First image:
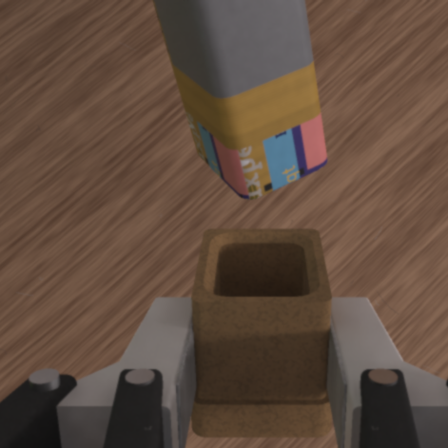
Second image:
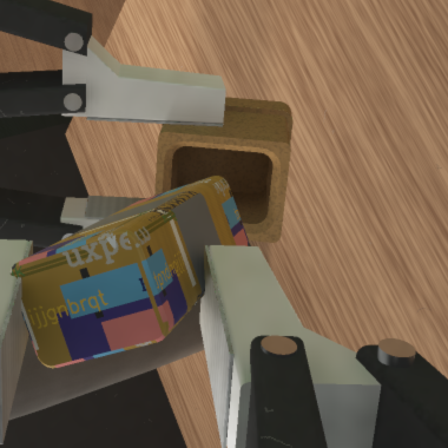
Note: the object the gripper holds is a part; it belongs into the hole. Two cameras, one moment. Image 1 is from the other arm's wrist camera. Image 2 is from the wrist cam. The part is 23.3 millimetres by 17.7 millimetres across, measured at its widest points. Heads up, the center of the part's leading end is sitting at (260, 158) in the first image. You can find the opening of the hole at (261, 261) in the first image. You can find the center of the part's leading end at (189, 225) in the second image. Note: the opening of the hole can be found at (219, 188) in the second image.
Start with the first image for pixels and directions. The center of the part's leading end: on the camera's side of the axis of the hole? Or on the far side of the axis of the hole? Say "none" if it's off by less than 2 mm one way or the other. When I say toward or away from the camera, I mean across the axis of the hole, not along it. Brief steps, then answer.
The first image: tip at (260, 158), hole at (261, 261)
The second image: tip at (189, 225), hole at (219, 188)
Let g be the gap along the axis, d the offset away from the first image's camera, and s the offset to the right in the first image
s ≈ -0.3 mm
In the first image it looks 19.1 mm out along the axis: 0.88 g + 0.47 d = 19.1
In the second image it looks -5.5 mm across the axis (right is positive): 1.0 d + 0.03 s = -5.5
Solving: g = 24.6 mm, d = -5.5 mm
So: camera's side
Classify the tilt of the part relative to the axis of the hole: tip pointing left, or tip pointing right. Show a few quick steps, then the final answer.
Tip at (260, 158)
20 mm back along its center line: (237, 56)
If it were straight, that would be at (259, 47)
The difference has a component of 21.9 px left
At about 5.92 px/mm, that's 21.9 / 5.92 = 3.7 mm
Its rear end leans asin(3.7 / 20) = 11° that way, so its tip points right
So: right
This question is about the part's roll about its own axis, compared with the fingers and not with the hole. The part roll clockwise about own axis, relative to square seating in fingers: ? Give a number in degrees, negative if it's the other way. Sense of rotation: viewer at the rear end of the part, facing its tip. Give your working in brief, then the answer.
Across its tip, its midline runs from (220, 175) to (297, 141)
Square in the fingers, that would run from (216, 167) to (303, 149)
So it's rolled about 23° counterclockwise
So: -23
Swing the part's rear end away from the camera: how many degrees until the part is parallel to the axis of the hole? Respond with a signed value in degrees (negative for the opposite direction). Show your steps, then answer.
If it were straight, the part would be seen about 71° from end-on
It's seen about 59° from end-on
Its rear end leans 71 - 59 = 12° towards the camera, so its tip points away from the camera
So: 12
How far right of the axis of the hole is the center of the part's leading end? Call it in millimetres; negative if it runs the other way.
-0.3
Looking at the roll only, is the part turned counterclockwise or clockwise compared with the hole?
counterclockwise
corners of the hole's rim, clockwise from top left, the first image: (219, 235), (303, 235), (311, 291), (211, 291)
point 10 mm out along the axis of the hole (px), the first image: (261, 218)
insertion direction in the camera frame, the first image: [0.00, 0.90, 0.44]
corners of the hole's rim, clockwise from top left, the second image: (172, 147), (274, 156), (266, 228), (168, 218)
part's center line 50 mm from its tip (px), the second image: (100, 290)
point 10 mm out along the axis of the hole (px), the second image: (218, 203)
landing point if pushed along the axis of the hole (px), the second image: (197, 185)
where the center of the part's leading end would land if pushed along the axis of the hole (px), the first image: (260, 274)
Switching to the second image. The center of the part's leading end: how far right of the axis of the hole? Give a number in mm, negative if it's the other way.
-5.5
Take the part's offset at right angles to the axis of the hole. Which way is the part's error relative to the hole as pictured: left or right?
Left
